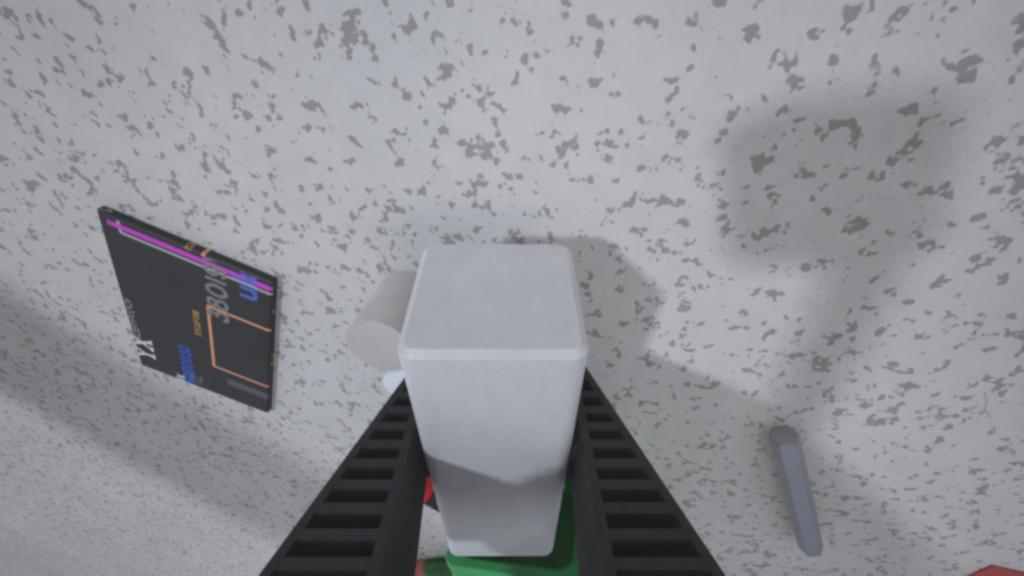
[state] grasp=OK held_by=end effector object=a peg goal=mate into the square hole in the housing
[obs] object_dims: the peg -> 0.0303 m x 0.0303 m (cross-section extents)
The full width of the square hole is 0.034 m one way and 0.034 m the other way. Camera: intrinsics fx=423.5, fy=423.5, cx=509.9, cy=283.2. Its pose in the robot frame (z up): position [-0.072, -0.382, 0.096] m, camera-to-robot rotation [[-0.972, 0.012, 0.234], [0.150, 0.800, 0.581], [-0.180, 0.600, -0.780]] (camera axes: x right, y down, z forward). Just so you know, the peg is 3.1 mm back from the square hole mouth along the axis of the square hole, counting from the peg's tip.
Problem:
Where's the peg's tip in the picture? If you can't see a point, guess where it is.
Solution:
(501, 502)
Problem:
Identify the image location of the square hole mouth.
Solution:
(522, 502)
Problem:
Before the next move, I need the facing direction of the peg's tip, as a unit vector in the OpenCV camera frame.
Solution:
[0.00, 0.76, 0.65]
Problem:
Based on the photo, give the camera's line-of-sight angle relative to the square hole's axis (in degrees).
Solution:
28
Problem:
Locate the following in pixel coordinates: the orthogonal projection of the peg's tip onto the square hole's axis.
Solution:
(521, 497)
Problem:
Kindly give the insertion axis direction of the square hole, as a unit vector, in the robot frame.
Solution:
[0.00, 1.00, 0.00]
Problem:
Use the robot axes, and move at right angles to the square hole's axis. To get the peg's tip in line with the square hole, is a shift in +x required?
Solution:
no
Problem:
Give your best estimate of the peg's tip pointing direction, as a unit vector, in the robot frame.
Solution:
[0.16, 0.99, -0.05]
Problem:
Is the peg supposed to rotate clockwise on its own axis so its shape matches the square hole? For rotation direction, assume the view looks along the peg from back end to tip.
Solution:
yes
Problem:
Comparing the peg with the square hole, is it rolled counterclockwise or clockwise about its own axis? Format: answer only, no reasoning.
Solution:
counterclockwise
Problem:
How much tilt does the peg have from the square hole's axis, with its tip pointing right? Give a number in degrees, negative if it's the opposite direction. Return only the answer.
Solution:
-7
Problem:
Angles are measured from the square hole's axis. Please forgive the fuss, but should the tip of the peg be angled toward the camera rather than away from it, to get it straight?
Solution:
Yes
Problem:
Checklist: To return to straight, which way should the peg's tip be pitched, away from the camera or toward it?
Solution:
The tip should be pitched 6° toward the camera.
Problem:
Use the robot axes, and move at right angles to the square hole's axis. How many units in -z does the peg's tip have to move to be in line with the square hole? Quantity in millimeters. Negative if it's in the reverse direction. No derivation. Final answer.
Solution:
+2
